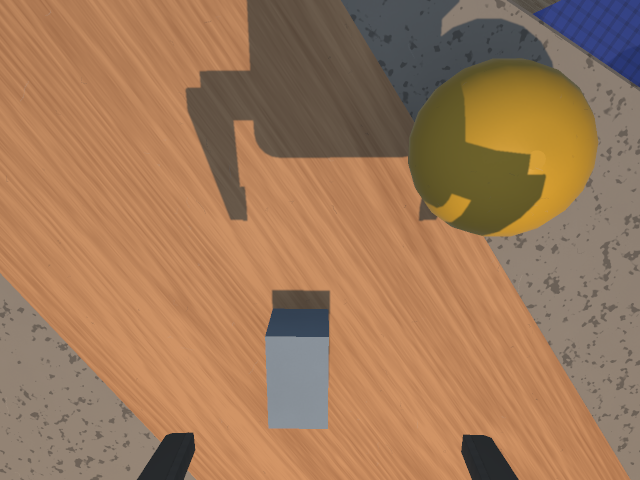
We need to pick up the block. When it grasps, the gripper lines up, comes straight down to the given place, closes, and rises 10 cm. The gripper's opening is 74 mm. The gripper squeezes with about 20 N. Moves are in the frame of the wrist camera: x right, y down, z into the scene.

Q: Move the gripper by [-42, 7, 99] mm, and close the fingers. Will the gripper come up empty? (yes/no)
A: yes
